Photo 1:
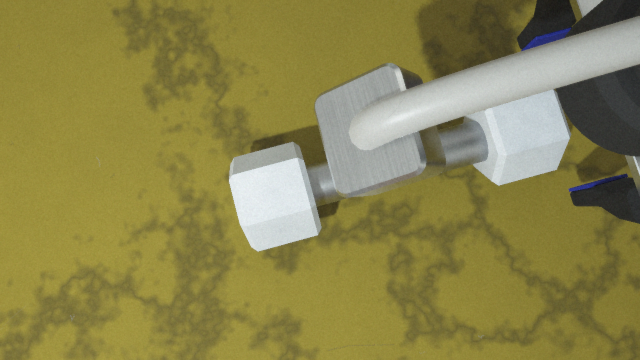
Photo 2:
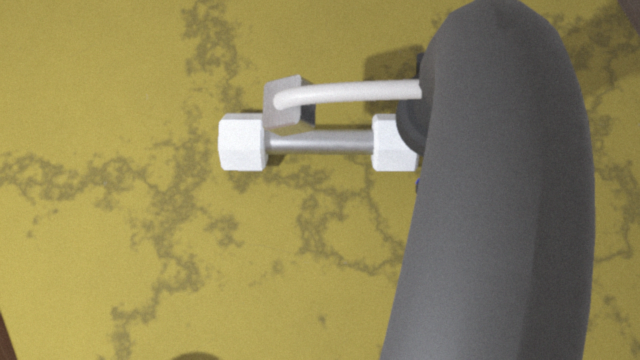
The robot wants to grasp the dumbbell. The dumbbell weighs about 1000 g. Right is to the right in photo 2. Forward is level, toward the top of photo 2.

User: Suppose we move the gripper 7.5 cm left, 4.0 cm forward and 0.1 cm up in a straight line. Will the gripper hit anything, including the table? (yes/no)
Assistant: yes
